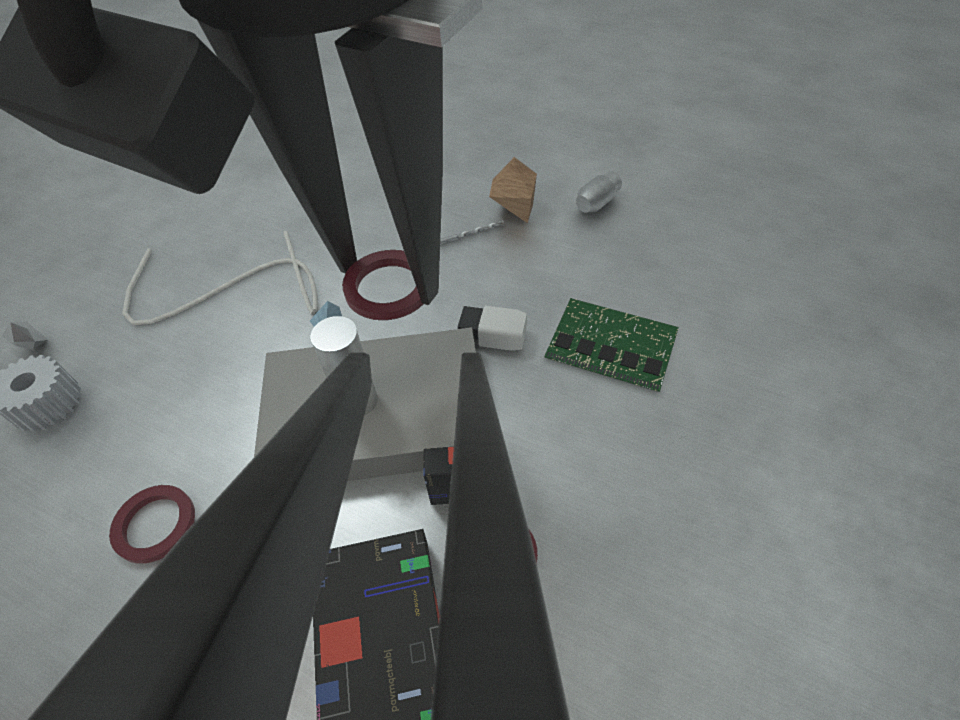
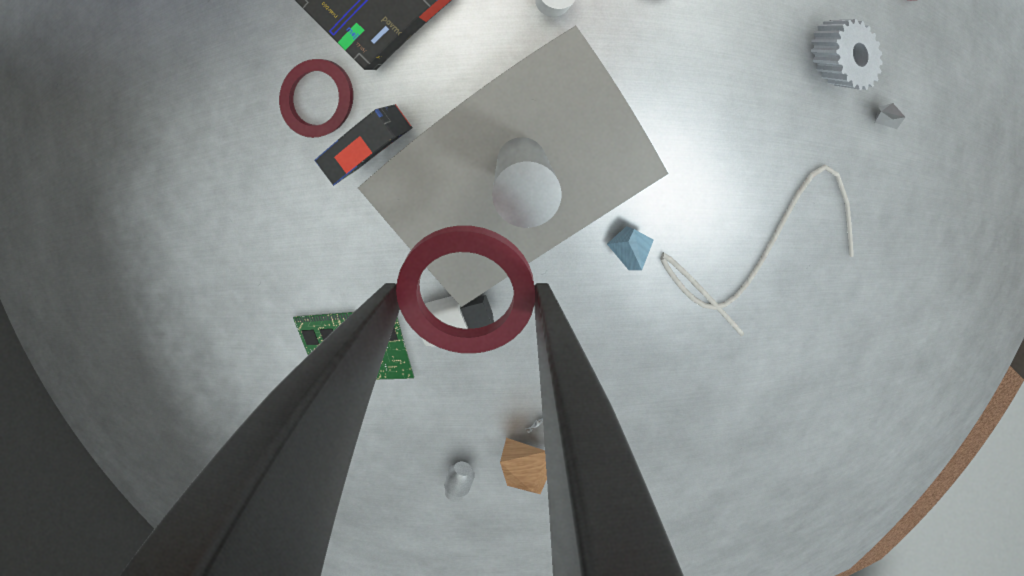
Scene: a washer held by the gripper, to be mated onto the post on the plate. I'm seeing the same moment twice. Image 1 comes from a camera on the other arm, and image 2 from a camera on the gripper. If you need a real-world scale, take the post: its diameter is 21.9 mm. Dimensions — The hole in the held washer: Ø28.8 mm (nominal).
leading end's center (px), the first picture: [388, 287]
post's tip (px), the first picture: [333, 333]
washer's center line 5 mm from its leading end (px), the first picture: [386, 280]
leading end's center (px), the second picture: [466, 289]
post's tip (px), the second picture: [526, 195]
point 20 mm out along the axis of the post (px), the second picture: [529, 215]
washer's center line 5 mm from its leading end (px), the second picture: [464, 297]
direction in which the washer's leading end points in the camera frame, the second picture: [0.00, -0.48, 0.88]
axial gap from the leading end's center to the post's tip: 16.7 mm
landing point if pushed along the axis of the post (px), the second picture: [470, 265]
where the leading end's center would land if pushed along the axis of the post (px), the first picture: [394, 312]
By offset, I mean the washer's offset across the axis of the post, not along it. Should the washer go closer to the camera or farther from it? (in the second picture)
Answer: Closer
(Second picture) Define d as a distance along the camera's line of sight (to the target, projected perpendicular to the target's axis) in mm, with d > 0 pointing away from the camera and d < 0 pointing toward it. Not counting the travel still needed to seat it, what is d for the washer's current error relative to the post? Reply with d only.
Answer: 25.9
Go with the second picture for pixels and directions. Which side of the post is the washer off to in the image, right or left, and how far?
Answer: Left, 16.6 mm
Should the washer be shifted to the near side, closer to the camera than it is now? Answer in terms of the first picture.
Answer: Yes
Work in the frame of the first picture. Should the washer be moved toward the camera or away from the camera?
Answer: toward the camera
